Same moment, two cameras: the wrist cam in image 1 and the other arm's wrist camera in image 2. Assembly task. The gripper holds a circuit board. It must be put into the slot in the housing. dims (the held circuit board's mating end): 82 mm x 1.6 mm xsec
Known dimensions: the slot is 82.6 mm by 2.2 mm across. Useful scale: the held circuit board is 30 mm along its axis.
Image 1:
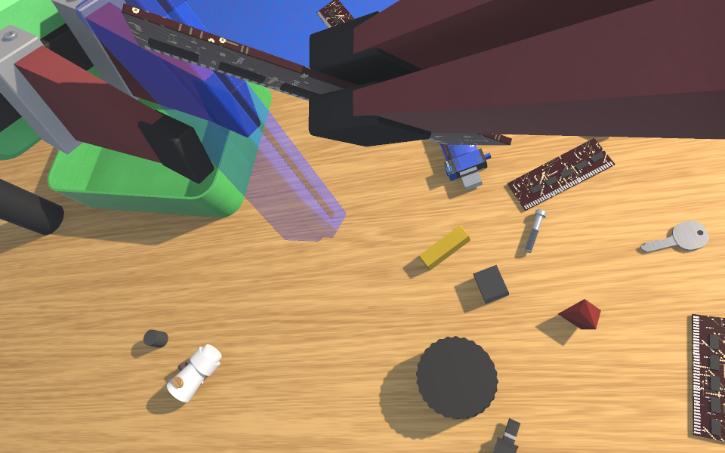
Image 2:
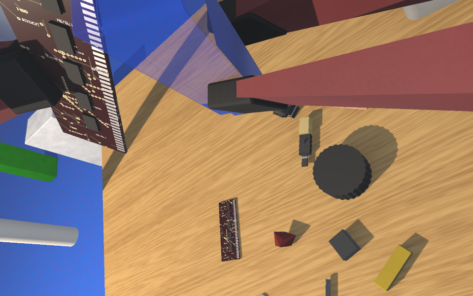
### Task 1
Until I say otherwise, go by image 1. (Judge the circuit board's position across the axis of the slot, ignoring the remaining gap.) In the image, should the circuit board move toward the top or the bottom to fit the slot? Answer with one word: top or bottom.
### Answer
bottom
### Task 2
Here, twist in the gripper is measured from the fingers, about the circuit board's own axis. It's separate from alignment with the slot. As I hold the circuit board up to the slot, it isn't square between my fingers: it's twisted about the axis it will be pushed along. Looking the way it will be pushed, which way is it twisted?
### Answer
Clockwise
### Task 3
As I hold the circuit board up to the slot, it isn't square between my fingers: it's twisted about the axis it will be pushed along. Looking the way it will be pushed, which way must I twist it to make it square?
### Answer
Counterclockwise
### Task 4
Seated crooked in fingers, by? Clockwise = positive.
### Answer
+12°
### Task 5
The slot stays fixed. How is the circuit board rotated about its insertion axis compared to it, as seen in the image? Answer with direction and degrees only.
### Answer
counterclockwise 31 degrees
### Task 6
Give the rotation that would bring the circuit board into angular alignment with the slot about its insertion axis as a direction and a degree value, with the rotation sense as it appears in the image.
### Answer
clockwise 31 deg
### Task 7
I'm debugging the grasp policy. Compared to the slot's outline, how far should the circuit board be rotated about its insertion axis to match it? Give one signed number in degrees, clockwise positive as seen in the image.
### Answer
31°
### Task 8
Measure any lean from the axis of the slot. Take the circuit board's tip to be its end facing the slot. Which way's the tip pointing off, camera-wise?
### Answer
Away from the camera.
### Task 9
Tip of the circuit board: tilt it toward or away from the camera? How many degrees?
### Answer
Toward, 32°
